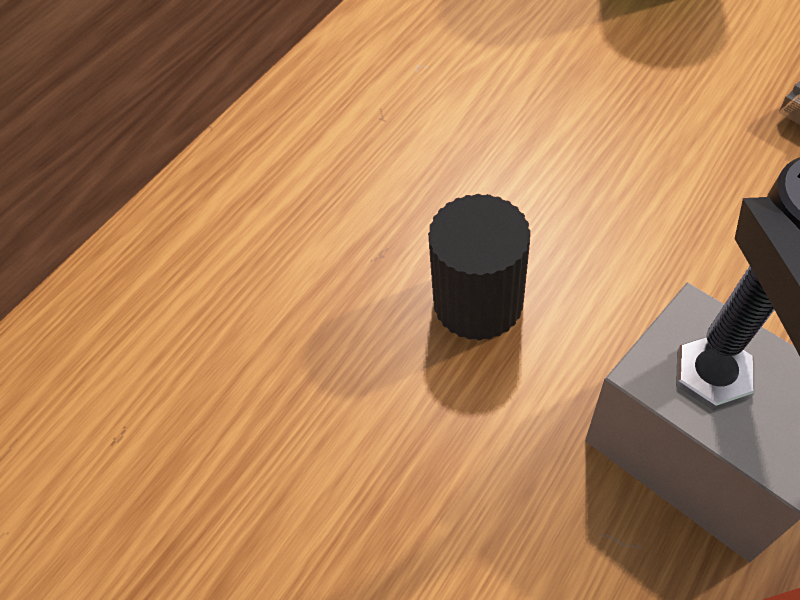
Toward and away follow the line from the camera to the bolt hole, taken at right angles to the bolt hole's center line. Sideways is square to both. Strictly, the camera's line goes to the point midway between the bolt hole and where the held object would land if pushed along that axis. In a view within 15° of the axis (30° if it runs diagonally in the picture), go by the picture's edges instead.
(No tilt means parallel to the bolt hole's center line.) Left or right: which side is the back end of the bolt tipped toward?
Right
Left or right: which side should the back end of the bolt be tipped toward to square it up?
Left
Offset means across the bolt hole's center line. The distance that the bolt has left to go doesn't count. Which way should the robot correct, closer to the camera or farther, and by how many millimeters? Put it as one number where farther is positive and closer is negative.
-6 mm
